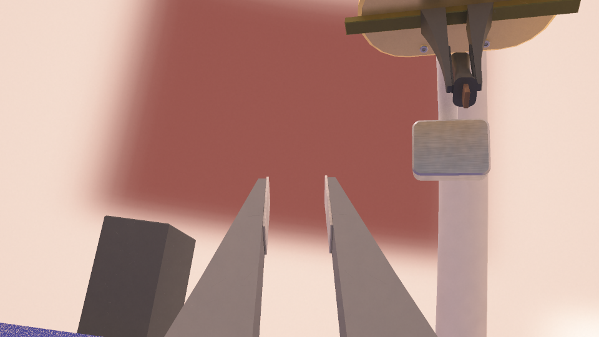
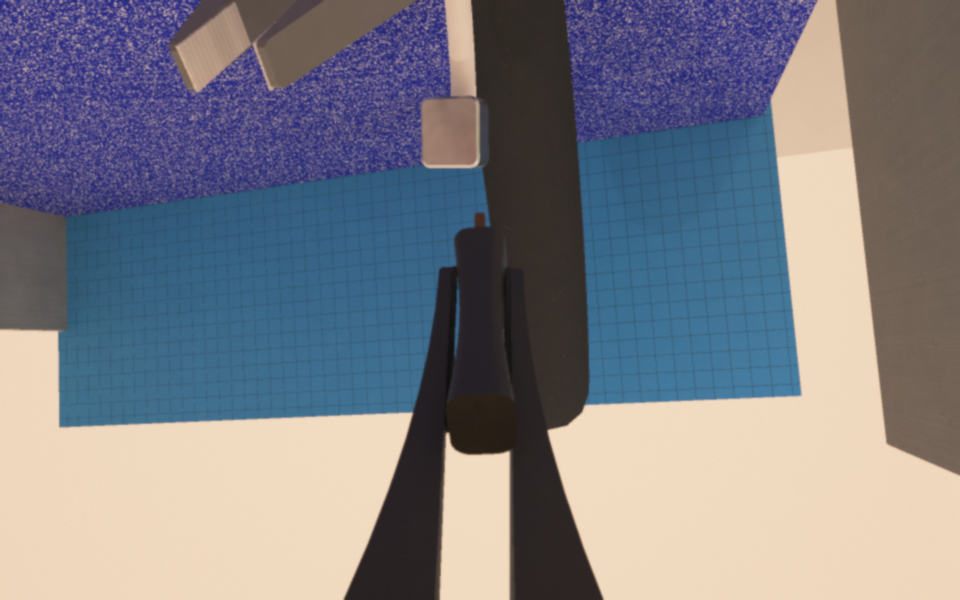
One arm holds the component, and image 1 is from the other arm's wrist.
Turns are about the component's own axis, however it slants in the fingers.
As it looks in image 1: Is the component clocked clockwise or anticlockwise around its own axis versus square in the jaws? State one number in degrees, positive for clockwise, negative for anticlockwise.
4
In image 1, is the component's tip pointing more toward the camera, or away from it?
Toward
